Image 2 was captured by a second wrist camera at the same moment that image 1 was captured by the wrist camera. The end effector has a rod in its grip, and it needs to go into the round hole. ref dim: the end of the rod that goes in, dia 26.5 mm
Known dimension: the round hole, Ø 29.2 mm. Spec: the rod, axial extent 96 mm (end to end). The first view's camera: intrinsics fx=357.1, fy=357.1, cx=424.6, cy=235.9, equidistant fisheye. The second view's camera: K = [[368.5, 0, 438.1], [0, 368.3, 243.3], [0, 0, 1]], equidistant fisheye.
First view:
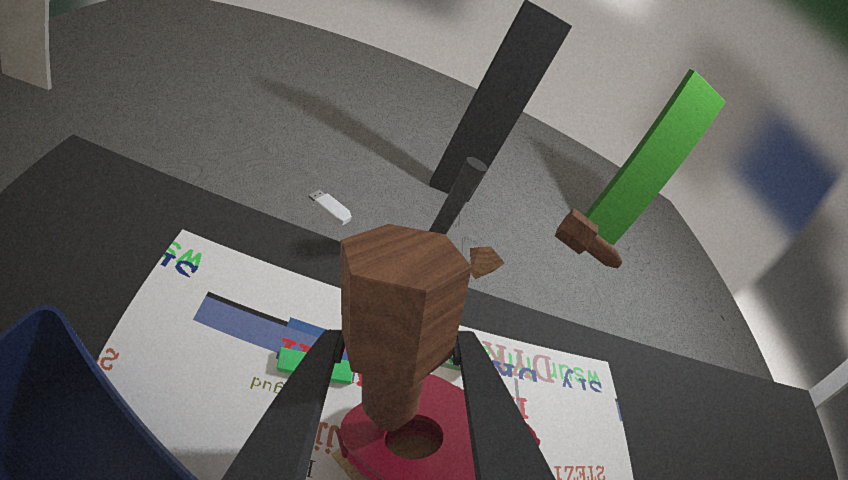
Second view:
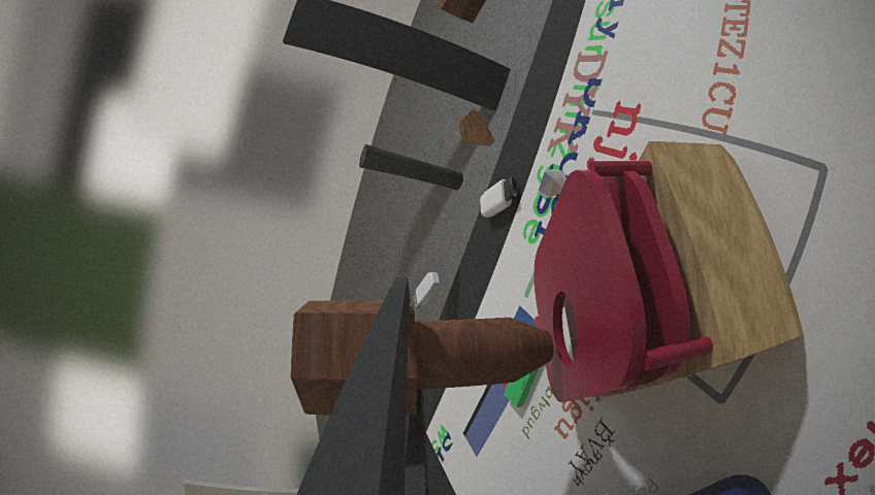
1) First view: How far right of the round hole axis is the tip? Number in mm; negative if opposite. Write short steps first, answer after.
Tip at x=388, y=420, round hole at x=413, y=435
Gap along the axis ≈ 3.9 mm
Pushed straight in, it lands at x=389, y=425
Its miss has a component of 23.8 px left
Scale that way ≈ 2.03 px/mm
Offset = 23.8 / 2.03 = 11.7 mm
So: -11.7

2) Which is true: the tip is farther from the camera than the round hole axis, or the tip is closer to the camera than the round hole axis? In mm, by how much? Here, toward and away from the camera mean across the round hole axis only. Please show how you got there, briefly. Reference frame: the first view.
The first view: tip at x=388, y=420, round hole at x=413, y=435
The second view: tip at x=547, y=346, round hole at x=563, y=329
Let g be the gap along the axis, d the offset away from the first view's camera, and s the offset to the right in the first view
s ≈ -11.7 mm
In the first view it looks 7.7 mm out along the axis: 0.61 g + 0.79 d + 0.04 s = 7.7
In the second view it looks 7.5 mm out along the axis: 0.95 g + 0.26 d - 0.16 s = 7.5
Solving: g = 3.9 mm, d = 7.3 mm
So: farther, 7.3 mm

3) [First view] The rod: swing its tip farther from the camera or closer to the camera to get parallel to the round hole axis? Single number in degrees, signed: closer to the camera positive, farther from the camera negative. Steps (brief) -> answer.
If it were straight, the rod would be seen about 40° from end-on
It's seen about 34° from end-on
Its back end leans 40 - 34 = 6° closer to the camera, so its tip points farther from the camera
So: +6

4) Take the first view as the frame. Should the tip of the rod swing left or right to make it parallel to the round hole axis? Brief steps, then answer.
Tip at x=388, y=420
50 mm back along its center line: x=394, y=352
If it were straight, that would be at x=382, y=343
The difference has a component of 12.0 px right
At about 2.46 px/mm, that's 12.0 / 2.46 = 4.9 mm
Its back end leans asin(4.9 / 50) = 6° that way, so its tip points left
So: right
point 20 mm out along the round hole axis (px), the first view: x=413, y=409
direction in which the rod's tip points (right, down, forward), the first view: [-0.11, 0.89, 0.44]
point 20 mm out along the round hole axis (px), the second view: x=512, y=335
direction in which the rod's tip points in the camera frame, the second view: [0.99, -0.01, 0.12]
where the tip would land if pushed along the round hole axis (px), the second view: x=556, y=345
